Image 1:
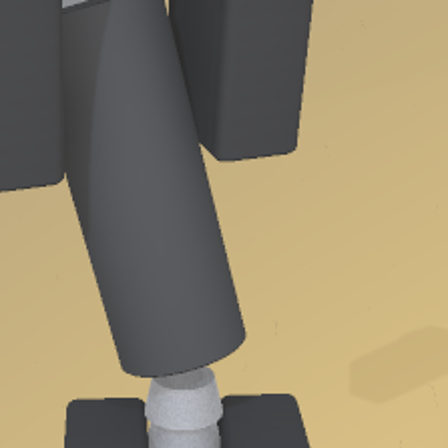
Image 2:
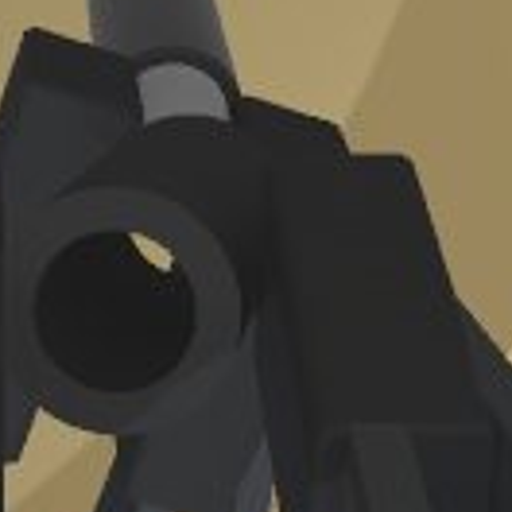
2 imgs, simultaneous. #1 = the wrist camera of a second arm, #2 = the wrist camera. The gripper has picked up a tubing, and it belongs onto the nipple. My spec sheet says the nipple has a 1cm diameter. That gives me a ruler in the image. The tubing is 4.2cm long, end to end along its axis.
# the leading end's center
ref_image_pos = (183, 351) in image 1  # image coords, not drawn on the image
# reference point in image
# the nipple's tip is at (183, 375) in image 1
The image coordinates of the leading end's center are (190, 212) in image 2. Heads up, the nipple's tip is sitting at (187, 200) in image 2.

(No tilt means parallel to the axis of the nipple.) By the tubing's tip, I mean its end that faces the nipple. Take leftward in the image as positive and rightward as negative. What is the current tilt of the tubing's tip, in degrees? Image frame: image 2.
-8°
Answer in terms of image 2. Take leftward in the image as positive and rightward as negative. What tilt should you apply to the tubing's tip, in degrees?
8°
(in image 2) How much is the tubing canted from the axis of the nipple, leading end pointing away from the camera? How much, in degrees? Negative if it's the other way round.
14
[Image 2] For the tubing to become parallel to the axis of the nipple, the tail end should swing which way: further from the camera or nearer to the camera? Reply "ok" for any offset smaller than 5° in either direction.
further
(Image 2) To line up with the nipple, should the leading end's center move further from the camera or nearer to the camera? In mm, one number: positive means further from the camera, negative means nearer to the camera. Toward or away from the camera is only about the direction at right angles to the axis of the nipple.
0.1
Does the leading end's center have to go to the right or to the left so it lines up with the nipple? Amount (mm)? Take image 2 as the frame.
left, 0.1 mm
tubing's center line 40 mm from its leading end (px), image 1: (94, 19)
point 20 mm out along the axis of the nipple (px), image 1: (183, 222)
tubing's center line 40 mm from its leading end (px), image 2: (118, 306)
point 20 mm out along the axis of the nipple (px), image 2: (205, 295)
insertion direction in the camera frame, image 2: [-0.02, -0.37, 0.93]
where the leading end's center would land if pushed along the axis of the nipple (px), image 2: (188, 198)
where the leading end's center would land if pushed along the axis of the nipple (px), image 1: (183, 375)
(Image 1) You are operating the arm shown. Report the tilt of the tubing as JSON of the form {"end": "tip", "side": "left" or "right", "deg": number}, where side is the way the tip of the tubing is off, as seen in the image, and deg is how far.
{"end": "tip", "side": "right", "deg": 14}
